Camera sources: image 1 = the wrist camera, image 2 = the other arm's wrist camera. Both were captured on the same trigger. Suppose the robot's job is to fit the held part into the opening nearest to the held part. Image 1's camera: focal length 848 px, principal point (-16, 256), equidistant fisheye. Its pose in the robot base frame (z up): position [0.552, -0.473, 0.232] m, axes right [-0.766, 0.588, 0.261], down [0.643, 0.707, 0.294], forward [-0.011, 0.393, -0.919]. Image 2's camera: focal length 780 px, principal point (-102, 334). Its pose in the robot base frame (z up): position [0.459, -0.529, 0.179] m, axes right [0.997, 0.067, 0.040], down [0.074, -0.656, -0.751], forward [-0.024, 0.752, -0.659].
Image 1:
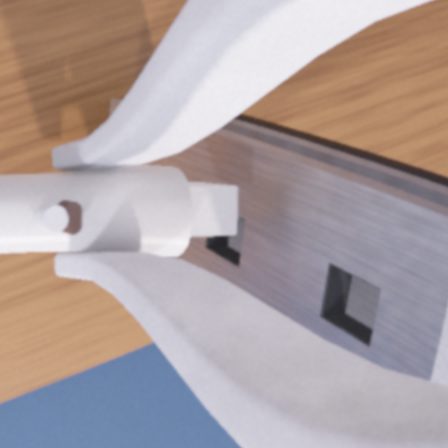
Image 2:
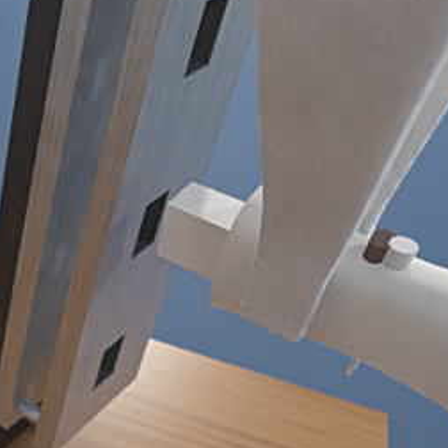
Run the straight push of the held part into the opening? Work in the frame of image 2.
No. Roll the held part 10° clockwise, as seen from its tail end. Shift the held part 3 mm toward the bottom of the picture and 12 mm further from the camera. Then guide it straight in.
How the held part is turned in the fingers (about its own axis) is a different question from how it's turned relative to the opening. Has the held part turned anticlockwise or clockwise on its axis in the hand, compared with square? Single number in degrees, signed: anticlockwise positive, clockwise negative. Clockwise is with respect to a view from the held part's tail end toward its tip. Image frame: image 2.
-6
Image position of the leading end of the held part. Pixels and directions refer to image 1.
(219, 207)
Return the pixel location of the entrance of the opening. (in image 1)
(224, 234)
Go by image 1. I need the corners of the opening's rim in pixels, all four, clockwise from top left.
(210, 204), (244, 221), (238, 265), (206, 246)
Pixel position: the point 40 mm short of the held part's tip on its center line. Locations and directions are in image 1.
(24, 211)
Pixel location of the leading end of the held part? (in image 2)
(173, 218)
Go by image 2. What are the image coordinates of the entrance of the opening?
(150, 225)
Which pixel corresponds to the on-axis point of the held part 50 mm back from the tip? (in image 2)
(434, 332)
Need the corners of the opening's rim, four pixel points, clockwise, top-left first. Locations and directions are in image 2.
(146, 206), (168, 191), (153, 242), (131, 258)
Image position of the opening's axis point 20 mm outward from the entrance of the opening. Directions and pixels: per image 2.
(234, 263)
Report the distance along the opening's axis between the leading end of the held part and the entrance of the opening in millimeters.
7 mm
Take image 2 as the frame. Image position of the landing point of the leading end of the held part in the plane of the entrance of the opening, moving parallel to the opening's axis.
(141, 203)
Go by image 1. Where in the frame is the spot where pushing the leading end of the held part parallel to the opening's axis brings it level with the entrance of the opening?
(251, 207)
